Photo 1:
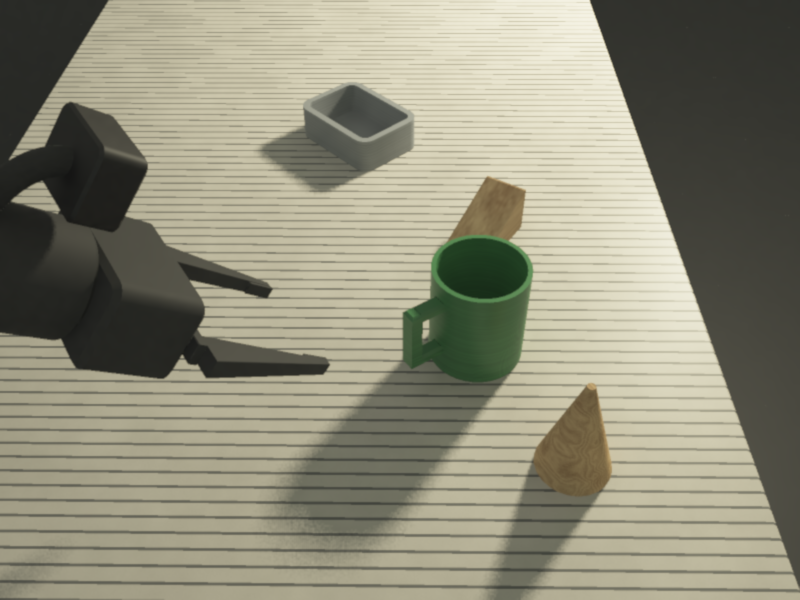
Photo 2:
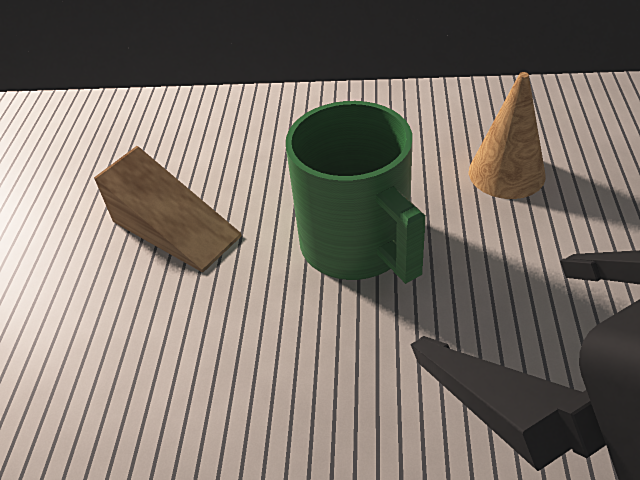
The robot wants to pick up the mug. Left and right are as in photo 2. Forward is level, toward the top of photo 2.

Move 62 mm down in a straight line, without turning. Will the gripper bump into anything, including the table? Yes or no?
No
